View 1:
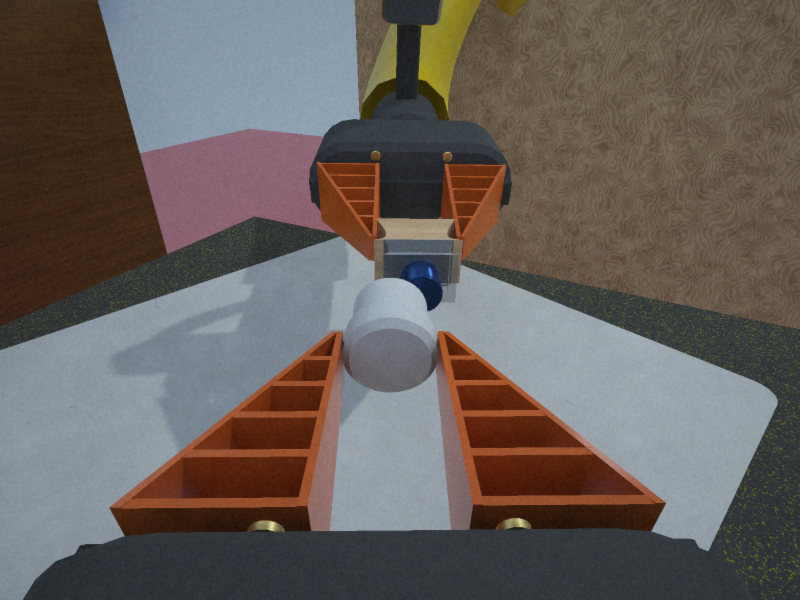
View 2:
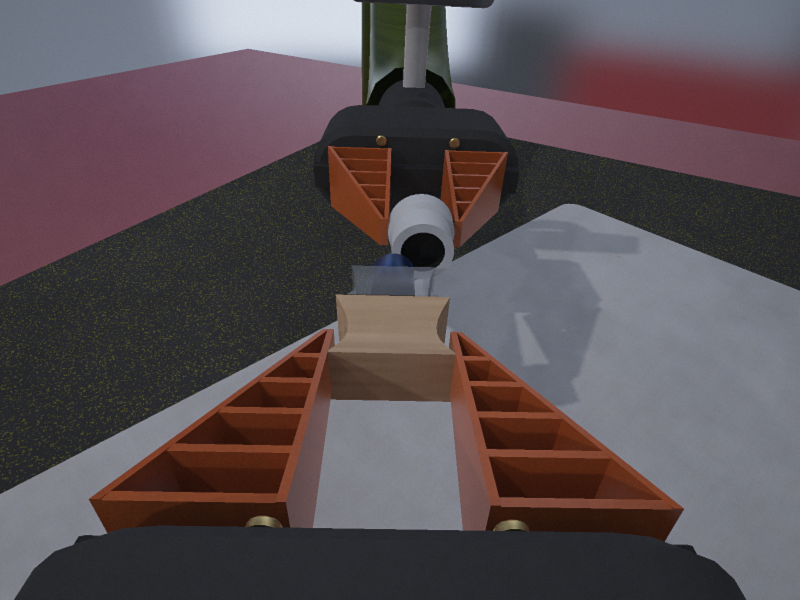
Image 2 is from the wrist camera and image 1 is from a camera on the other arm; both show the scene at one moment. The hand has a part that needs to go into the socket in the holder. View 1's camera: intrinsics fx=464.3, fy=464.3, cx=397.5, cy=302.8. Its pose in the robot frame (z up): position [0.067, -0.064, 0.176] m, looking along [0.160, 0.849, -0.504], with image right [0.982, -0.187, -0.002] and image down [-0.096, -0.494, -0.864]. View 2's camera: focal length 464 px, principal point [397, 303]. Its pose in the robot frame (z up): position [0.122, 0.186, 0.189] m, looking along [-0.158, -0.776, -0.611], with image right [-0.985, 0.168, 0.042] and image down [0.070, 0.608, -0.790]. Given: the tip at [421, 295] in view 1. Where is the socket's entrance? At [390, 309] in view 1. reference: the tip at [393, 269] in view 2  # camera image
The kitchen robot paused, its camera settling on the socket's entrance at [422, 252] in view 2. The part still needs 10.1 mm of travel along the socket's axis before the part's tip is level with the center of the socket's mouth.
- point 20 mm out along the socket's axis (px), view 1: [390, 276]
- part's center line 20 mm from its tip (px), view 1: [418, 268]
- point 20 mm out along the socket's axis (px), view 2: [425, 283]
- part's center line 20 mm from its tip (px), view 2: [392, 308]
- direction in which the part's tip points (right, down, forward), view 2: [0.00, -0.62, 0.78]
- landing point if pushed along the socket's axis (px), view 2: [393, 254]
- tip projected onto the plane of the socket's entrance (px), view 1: [423, 313]
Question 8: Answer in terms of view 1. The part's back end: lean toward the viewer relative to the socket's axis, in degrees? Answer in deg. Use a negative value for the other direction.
-3.3
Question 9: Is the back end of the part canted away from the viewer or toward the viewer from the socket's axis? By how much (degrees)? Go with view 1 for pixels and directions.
3.3° away
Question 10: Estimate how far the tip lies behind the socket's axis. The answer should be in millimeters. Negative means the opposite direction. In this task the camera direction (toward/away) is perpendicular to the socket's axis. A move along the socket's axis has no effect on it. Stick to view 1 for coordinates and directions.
1.9
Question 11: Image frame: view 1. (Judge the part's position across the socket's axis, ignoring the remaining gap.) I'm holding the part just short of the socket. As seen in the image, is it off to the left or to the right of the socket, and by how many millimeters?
To the right, 9.9 mm
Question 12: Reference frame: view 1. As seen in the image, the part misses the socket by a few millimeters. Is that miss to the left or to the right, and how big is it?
To the right, 9.9 mm
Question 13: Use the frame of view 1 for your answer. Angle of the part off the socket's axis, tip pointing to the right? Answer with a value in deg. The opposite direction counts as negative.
0.2
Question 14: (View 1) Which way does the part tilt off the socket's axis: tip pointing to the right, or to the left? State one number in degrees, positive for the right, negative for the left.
0.2
